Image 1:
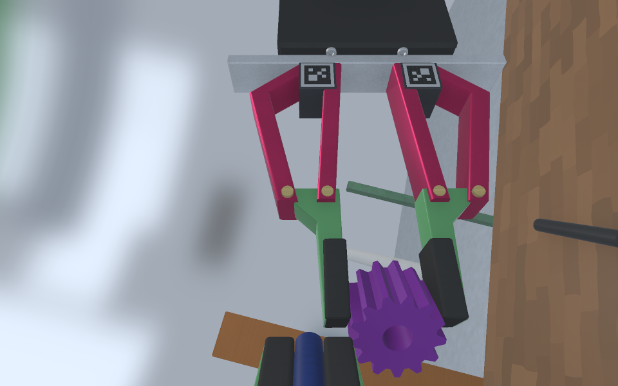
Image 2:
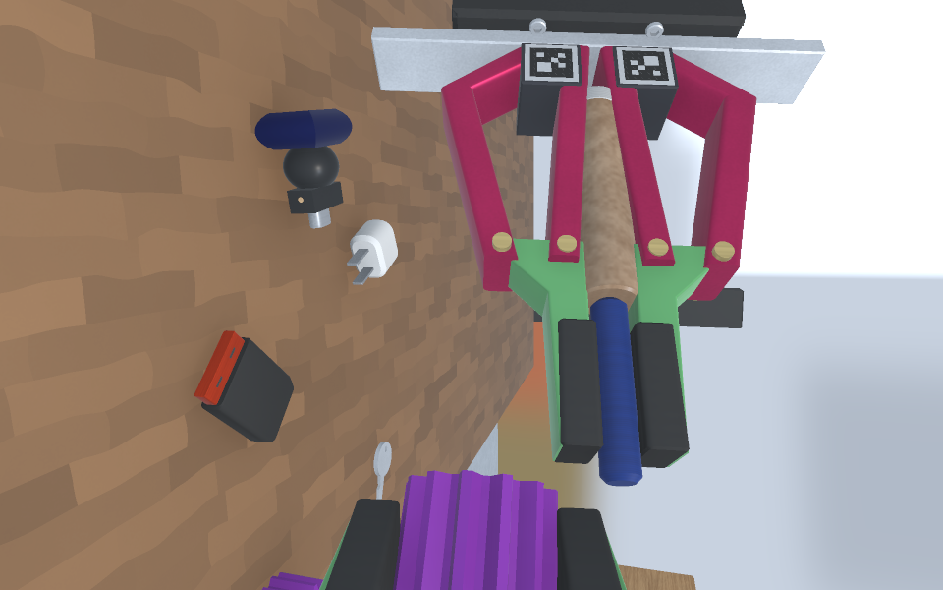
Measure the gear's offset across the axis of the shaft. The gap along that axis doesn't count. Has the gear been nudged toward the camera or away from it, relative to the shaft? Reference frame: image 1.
Away from it
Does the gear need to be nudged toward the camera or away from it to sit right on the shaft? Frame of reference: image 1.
Toward it
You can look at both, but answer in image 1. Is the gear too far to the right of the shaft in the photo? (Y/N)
Y
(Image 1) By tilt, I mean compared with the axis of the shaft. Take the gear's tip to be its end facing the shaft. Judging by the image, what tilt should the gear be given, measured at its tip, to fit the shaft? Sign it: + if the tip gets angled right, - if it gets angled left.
2°
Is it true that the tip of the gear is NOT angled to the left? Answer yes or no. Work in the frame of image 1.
no
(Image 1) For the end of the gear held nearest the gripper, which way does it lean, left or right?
right
